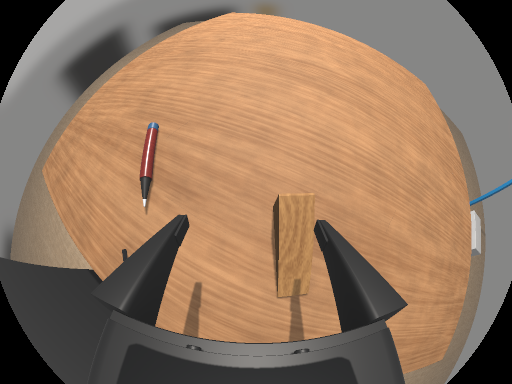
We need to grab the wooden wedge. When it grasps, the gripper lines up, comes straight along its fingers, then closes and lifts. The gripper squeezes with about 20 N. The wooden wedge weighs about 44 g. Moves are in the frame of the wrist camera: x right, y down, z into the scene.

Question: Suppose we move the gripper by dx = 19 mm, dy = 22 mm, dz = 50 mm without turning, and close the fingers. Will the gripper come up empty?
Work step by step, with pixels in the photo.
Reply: Open fingertips: (226, 234) and (314, 235)
Their height above the table: 10 mm
Way in: clear.
The fingers overlap it by 23 mm from their tips.
Width at the pads: 33 mm
Once gripped, the pads press on it head-on.
Weight: about 44 g
Center of mass: (293, 236)
The pads can hold that.
Answer: No.

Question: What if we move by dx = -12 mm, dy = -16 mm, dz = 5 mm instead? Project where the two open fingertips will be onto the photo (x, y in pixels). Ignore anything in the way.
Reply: (176, 197) and (297, 202)

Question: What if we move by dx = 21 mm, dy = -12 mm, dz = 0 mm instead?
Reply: (216, 203) and (340, 207)

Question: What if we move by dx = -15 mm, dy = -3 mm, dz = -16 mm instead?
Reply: (158, 218) and (300, 226)

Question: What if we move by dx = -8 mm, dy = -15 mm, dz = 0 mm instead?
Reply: (178, 198) and (305, 204)

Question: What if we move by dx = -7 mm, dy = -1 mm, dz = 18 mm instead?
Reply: (188, 214) and (299, 219)

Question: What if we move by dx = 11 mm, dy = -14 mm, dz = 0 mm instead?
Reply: (202, 200) and (329, 204)

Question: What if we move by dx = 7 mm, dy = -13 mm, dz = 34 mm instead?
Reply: (210, 199) and (310, 203)

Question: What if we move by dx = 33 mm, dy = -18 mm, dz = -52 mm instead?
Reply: (215, 198) and (405, 203)
